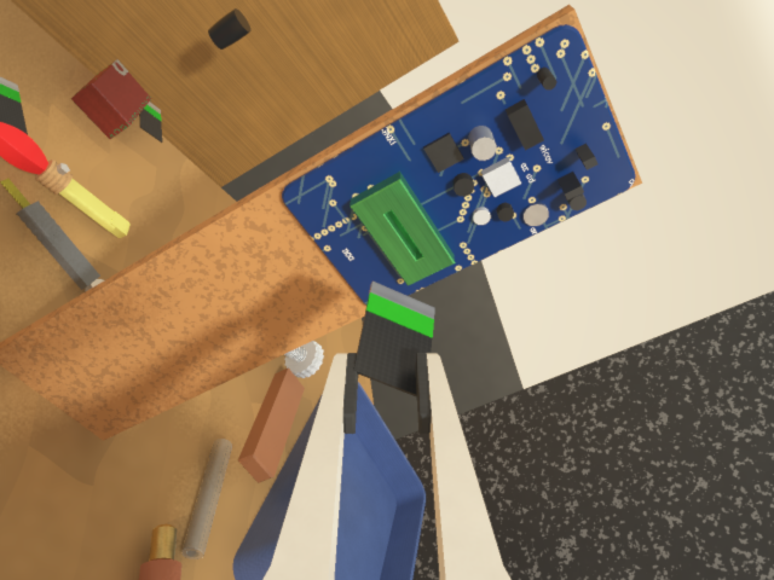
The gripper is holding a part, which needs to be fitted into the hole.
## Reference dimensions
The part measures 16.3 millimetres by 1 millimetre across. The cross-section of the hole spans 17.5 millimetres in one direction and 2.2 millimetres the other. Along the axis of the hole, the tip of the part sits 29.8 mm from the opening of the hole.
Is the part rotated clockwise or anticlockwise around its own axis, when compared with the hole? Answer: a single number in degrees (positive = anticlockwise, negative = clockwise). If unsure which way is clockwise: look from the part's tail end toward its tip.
33.6
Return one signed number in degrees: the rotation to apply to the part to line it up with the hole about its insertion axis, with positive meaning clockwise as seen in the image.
33.6
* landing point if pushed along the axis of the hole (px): [401, 230]
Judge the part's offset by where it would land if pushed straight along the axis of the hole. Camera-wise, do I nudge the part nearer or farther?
farther
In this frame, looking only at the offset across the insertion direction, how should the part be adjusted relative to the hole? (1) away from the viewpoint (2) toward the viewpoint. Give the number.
1
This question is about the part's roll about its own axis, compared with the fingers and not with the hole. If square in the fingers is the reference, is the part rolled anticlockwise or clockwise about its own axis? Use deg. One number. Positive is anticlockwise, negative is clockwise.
-24.9
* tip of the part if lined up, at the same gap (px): [407, 302]
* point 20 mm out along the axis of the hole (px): [406, 278]
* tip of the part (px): [403, 295]
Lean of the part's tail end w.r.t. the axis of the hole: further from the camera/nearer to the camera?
further
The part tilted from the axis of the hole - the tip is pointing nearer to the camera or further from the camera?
nearer
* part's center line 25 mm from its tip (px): [391, 375]
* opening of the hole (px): [404, 236]
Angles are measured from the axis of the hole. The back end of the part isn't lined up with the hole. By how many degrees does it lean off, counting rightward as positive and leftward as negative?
-6.7°
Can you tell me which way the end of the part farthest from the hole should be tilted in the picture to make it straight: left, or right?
Right
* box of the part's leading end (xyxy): [371, 281, 435, 310]
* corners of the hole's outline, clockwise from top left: [384, 214], [391, 210], [423, 257], [416, 260]
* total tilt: 7.6°
